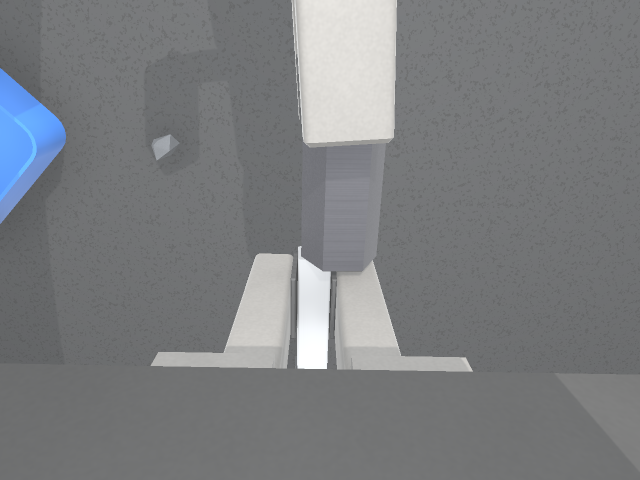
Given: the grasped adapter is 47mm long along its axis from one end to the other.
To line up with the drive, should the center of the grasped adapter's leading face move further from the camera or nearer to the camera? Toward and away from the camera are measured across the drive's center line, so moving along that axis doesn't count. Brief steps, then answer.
Leading end at [338, 257], drive at [314, 252]
Gap along the axis ≈ 0.2 mm
Pushed straight on, it lands at [338, 257]
Its miss has a component of 4.1 px nearer to the camera
Scale that way ≈ 1.42 px/mm
Offset = 4.1 / 1.42 = 2.9 mm
Answer: further
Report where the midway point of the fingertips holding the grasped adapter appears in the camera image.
[338, 129]
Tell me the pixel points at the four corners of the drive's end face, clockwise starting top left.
[298, 246], [329, 246], [331, 259], [298, 259]
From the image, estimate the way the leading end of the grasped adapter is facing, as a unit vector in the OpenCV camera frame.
[-0.03, 0.92, 0.38]
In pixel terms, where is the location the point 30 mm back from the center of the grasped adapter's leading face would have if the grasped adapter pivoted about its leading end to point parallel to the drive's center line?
[344, 153]
